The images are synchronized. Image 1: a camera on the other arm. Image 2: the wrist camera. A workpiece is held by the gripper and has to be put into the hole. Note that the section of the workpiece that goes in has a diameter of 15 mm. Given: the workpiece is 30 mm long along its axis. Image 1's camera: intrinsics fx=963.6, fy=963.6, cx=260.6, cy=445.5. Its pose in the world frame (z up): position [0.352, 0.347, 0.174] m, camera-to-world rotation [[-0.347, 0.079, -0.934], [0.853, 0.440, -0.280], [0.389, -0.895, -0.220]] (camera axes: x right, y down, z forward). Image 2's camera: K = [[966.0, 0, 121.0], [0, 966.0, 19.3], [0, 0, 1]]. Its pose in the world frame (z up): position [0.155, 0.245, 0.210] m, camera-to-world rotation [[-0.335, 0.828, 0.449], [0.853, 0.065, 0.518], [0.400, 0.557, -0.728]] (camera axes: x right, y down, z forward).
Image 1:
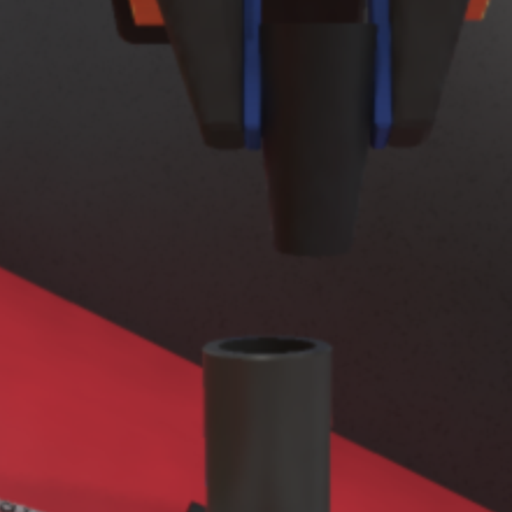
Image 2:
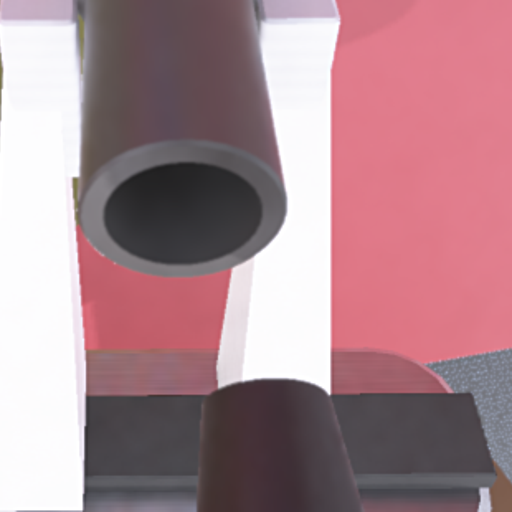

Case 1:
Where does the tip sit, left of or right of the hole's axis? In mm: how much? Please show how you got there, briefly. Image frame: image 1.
Tip at x=313, y=248, hole at x=267, y=345
Gap along the axis ≈ 15.3 mm
Pushed straight in, it lands at x=312, y=353
Its miss has a component of 45.3 px right
Scale that way ≈ 6.56 px/mm
Offset = 45.3 / 6.56 = 6.9 mm
Answer: Right, 6.9 mm
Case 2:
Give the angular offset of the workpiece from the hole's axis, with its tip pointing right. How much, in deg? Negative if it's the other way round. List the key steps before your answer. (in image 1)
Tip at x=313, y=248
20 mm back along its center line: x=316, y=102
If it were straight, that would be at x=314, y=102
The difference has a component of 1.7 px right
At about 7.26 px/mm, that's 1.7 / 7.26 = 0.2 mm
Its back end leans asin(0.2 / 20) = 1° that way, so its tip points left
Answer: -1
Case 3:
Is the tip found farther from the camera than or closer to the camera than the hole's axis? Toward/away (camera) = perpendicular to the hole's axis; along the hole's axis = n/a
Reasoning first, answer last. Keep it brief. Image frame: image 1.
Image 1: tip at x=313, y=248, hole at x=267, y=345
Image 2: tip at x=266, y=404, hole at x=182, y=216
Let g be the gap along the axis, d the offset away from image 1's camera, and s the offset to the right in image 1
s ≈ 6.9 mm
In image 1 it looks 13.9 mm out along the axis: 0.99 g + 0.16 d = 13.9
In image 2 it looks 16.6 mm out along the axis: 0.78 g - 0.63 d + 0.06 s = 16.6
Solving: g = 15.2 mm, d = -6.9 mm
Answer: Closer
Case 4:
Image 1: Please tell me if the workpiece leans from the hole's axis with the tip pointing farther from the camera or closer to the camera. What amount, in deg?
Farther, 7 deg
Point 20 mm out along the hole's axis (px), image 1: x=266, y=213
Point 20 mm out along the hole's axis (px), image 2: x=196, y=414
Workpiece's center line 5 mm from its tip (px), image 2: x=272, y=463
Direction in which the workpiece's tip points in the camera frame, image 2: [-0.01, -0.73, 0.69]
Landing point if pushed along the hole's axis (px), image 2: x=247, y=261
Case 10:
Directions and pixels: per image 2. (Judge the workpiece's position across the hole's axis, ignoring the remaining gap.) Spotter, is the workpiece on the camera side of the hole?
No
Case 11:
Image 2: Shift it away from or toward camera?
Toward
